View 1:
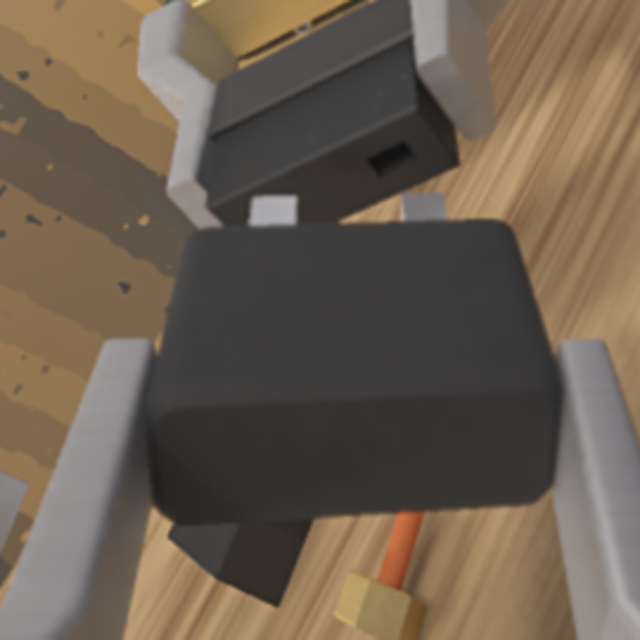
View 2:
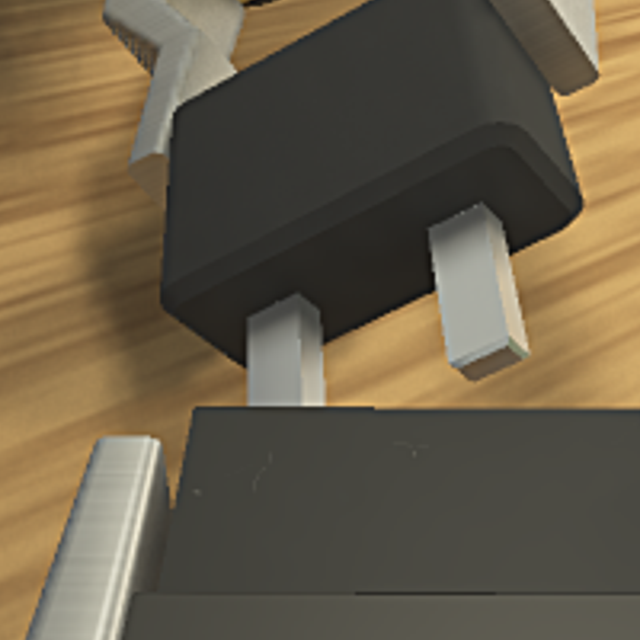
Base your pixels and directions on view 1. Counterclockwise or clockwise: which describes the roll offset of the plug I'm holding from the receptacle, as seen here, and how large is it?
Clockwise, 32°.
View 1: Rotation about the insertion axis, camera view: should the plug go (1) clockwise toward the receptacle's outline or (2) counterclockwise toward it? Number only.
2
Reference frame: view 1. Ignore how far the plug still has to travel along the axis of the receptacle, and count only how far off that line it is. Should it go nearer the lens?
No
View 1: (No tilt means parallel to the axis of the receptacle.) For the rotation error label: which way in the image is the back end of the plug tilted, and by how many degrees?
Right, 2°
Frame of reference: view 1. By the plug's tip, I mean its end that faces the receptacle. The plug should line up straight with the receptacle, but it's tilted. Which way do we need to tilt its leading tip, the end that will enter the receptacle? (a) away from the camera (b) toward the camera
b
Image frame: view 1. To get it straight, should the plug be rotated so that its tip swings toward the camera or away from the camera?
Toward the camera
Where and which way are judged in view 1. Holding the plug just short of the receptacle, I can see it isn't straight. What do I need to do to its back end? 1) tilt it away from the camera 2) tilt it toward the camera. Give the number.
1
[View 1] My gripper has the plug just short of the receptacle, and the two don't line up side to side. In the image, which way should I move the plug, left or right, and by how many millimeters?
Left, 2.6 mm
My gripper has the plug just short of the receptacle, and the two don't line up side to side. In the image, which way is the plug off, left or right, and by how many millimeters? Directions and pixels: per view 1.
Right, 2.6 mm
